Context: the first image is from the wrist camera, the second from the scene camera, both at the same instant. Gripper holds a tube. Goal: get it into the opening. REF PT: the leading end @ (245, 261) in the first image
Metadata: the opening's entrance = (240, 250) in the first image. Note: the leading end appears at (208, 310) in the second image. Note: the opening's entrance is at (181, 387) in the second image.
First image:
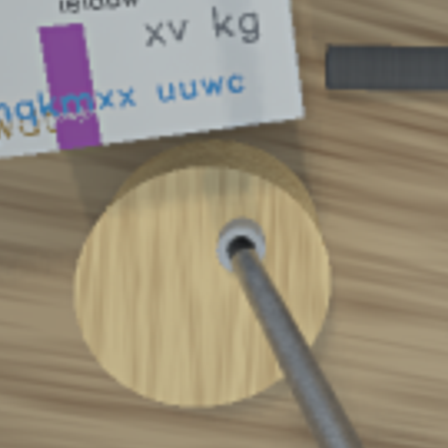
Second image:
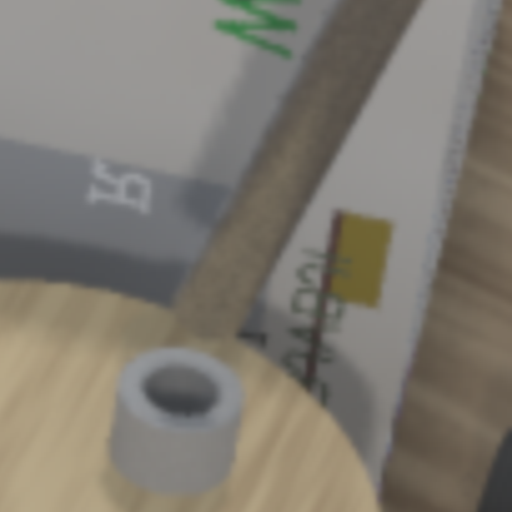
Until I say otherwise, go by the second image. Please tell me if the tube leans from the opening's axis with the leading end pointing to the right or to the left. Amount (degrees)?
12 degrees left

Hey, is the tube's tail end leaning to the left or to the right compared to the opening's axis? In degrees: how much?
12 degrees right

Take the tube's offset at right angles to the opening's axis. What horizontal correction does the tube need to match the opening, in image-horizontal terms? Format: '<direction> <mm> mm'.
left 1.4 mm

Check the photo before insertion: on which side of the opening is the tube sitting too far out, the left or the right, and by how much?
The right, 1.4 mm

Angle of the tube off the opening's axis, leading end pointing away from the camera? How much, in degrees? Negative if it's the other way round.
+12

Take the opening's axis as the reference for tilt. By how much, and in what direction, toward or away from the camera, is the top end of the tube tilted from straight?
12° toward the camera
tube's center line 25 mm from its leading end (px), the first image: (270, 310)
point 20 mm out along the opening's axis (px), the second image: (205, 241)
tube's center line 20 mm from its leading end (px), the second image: (268, 200)
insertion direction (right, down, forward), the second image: [-0.02, 0.78, 0.62]
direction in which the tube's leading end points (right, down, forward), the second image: [-0.17, 0.59, 0.79]
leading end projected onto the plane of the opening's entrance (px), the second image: (195, 389)
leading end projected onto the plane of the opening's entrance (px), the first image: (246, 248)
